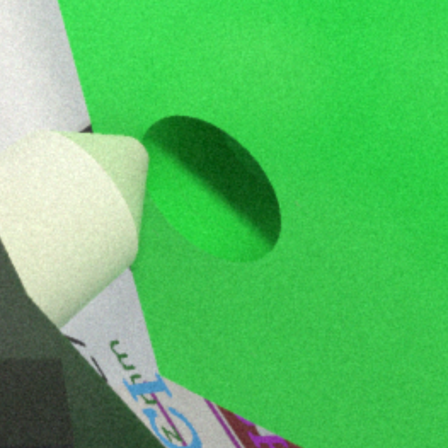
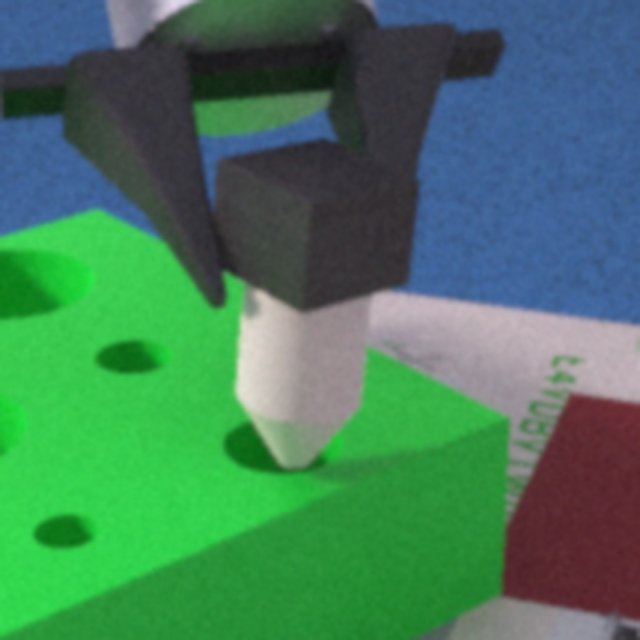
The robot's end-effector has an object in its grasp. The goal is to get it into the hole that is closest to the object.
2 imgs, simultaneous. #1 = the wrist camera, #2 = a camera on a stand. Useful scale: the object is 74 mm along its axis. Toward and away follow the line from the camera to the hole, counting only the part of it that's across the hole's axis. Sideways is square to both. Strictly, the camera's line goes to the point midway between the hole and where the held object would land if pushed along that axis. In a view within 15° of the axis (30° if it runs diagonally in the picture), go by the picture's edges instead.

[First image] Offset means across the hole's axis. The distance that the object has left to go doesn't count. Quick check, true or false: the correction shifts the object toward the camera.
True

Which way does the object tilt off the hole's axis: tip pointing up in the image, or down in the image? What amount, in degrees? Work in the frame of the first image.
2° up

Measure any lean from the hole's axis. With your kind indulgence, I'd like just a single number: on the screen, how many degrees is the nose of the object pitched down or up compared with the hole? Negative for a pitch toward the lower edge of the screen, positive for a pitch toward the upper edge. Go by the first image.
+2°

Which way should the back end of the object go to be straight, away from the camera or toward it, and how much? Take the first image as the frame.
Toward the camera, 4 degrees.

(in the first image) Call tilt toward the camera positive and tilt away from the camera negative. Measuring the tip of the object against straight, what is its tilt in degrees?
+4°
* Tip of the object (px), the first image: (134, 151)
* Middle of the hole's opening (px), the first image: (204, 188)
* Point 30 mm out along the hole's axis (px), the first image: (99, 273)
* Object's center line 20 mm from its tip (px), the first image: (65, 206)
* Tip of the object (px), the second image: (293, 461)
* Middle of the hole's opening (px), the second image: (282, 444)
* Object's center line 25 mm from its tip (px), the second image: (301, 367)
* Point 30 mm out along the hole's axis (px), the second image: (281, 333)
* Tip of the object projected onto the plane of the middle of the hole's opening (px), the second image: (293, 472)
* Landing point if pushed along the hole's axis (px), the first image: (143, 145)

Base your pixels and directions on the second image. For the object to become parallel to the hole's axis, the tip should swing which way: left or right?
Right

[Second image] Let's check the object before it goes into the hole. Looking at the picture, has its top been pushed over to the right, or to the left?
Right

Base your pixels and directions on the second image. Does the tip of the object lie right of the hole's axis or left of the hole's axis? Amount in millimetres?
2.6 mm right

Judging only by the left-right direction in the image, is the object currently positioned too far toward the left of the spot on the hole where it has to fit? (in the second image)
No
